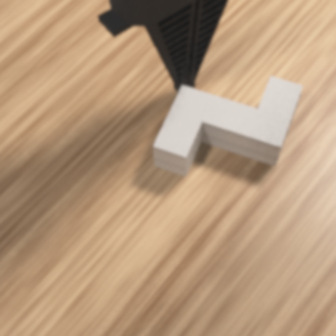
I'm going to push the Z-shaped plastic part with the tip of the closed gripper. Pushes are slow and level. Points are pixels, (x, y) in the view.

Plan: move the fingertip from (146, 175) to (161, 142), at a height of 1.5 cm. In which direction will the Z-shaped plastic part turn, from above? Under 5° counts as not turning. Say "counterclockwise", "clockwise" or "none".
clockwise

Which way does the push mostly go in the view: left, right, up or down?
up
